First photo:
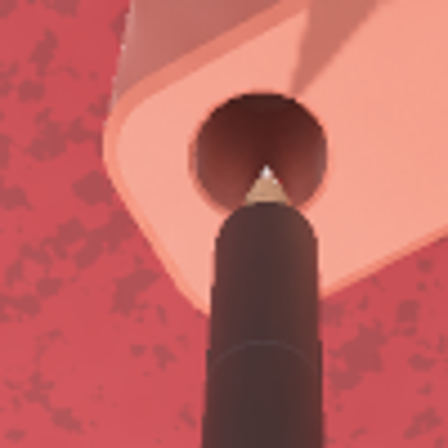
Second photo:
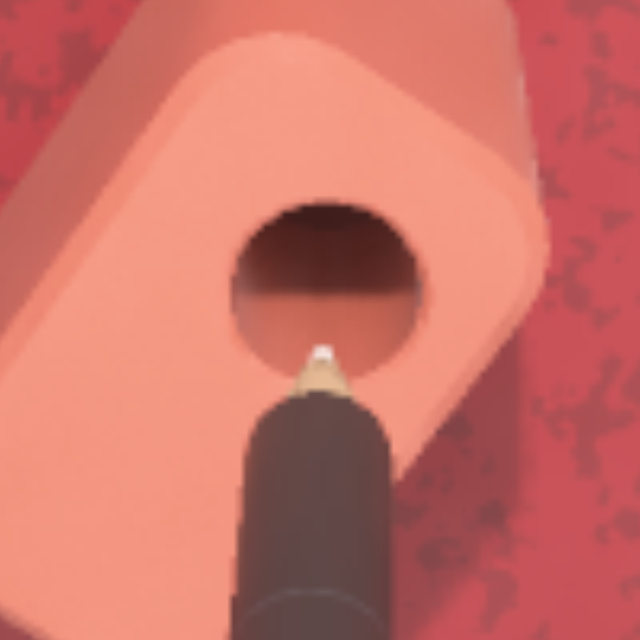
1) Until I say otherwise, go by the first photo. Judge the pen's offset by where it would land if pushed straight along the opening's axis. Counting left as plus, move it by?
1 mm

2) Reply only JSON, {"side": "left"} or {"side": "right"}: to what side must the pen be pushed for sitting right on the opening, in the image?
{"side": "left"}

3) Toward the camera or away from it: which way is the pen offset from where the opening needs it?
Toward

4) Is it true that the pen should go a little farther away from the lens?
Yes

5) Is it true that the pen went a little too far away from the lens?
No
